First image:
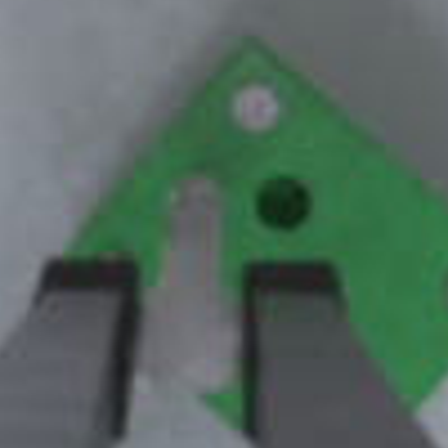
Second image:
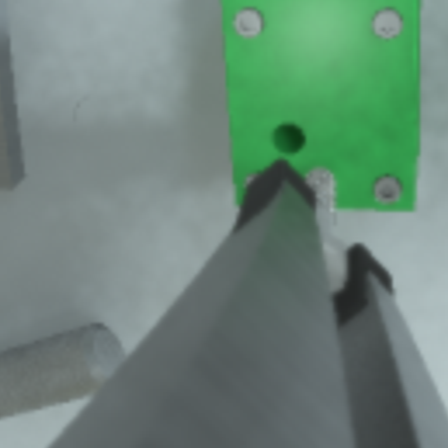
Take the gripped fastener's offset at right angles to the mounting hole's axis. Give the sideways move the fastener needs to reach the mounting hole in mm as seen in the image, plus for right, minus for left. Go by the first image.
+10.4 mm
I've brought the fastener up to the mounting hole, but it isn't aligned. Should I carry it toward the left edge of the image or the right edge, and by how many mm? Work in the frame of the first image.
The right edge, 10.4 mm
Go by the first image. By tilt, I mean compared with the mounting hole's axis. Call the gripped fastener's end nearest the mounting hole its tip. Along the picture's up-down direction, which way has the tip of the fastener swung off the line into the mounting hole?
Upward
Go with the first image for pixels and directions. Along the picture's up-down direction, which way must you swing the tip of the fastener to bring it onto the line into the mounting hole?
Downward
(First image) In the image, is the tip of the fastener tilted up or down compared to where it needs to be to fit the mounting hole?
up
